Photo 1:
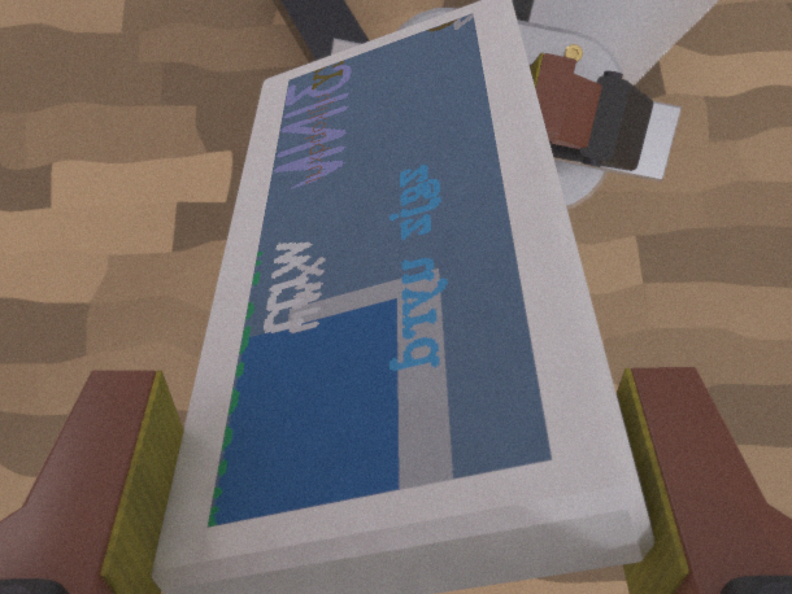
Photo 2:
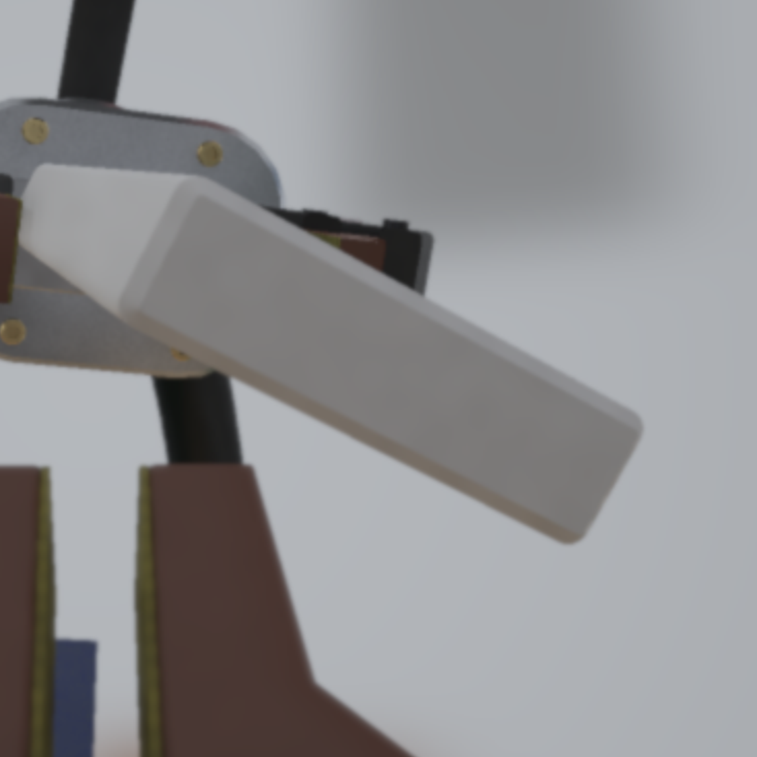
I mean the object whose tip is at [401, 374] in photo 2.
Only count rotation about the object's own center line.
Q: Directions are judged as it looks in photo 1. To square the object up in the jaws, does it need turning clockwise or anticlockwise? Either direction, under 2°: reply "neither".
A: Clockwise
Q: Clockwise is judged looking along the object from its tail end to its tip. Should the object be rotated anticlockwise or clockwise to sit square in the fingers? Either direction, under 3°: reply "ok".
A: Clockwise
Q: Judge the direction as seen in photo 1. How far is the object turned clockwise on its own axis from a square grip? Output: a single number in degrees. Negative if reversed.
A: -20.5
